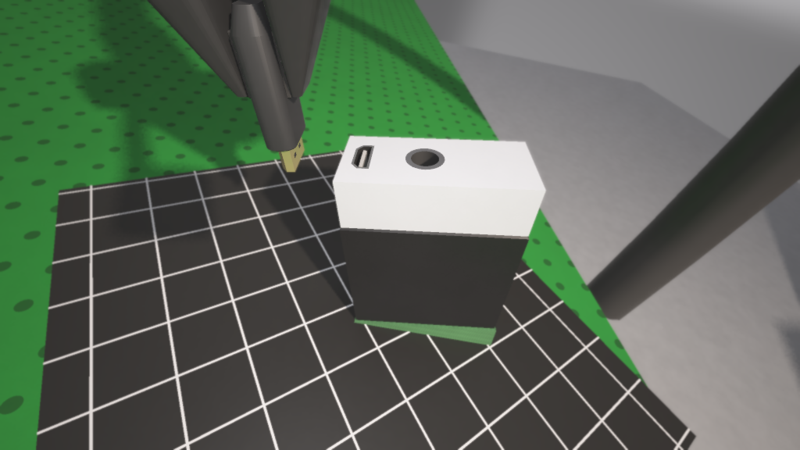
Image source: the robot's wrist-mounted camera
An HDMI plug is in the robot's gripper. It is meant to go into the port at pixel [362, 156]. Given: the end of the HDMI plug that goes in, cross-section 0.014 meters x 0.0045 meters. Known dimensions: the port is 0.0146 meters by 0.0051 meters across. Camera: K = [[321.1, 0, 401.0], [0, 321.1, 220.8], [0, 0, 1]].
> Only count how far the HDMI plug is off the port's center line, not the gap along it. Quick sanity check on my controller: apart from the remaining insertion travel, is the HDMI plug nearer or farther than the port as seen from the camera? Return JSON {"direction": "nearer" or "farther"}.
{"direction": "nearer"}
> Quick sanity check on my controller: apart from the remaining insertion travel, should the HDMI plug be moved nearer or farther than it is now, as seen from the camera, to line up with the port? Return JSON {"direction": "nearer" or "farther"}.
{"direction": "farther"}
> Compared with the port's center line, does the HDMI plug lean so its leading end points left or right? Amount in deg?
0.0 deg
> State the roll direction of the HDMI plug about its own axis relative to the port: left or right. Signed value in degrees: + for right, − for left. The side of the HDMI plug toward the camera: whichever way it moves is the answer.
3.9
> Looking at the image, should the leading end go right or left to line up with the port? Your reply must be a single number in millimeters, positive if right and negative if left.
24.5
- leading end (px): (293, 160)
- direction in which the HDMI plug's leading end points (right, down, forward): [0.00, 0.73, 0.68]
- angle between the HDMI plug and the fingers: 0.0 deg
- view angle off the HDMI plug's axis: 59.5 deg
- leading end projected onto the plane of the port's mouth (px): (296, 170)
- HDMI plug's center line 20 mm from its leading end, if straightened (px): (278, 104)
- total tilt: 0.0 deg
